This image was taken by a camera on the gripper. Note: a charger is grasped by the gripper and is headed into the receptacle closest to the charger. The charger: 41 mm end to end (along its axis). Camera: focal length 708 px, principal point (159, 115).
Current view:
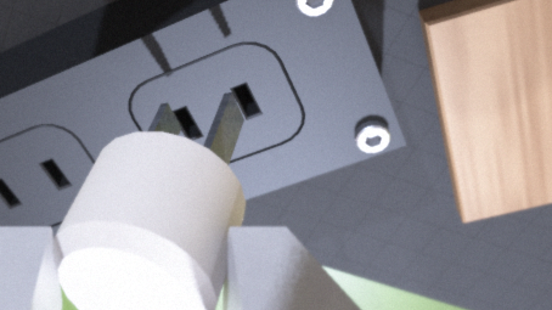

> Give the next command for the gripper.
Tilt the charger's rear end 16° right and 5° toward the camera, pivoting on its leading end. Twist it 3° counterclockwise, as seen from its rear end. Move the charger 0.3 cm right and 0.7 cm away from the camera. Then push it straight in.
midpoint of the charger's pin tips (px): (202, 110)
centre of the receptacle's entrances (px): (216, 113)
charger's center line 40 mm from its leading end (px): (127, 288)
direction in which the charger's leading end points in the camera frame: [0.31, -0.63, 0.72]
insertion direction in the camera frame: [0.04, -0.57, 0.82]
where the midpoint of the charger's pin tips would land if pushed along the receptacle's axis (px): (202, 83)
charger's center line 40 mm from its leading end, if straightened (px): (205, 278)
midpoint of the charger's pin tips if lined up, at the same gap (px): (217, 140)
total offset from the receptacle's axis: 0.7 cm
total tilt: 17°
